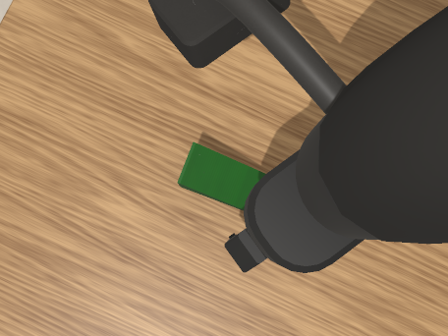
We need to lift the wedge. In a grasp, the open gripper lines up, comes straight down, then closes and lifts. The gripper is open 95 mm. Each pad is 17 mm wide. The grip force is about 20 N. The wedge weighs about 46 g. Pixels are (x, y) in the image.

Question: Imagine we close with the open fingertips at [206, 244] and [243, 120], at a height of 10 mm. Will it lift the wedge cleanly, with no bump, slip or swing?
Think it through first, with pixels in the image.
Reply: Way in: clear.
The fingers overlap it by 20 mm from their tips.
Width at the pads: 30 mm
Once gripped, the pads press on it head-on.
Weight: about 46 g
Center of mass: [224, 180], 0 mm horizontally from the middle of where it's gripped
The pads can hold that.
Answer: Yes
